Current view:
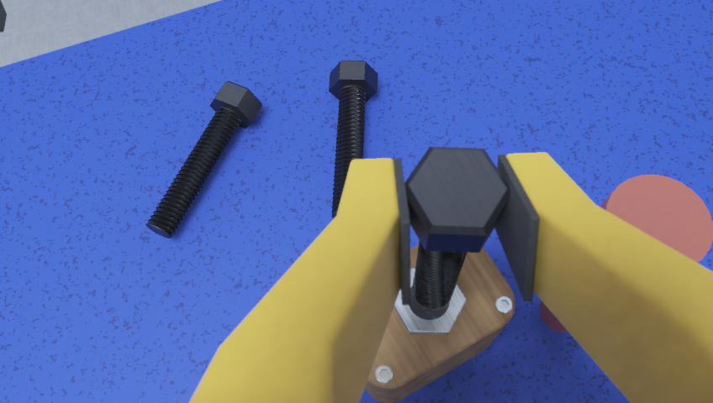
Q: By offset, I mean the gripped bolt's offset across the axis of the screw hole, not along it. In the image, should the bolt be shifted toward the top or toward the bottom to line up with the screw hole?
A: Toward the top
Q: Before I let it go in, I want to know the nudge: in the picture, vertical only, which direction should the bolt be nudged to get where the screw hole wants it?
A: Up
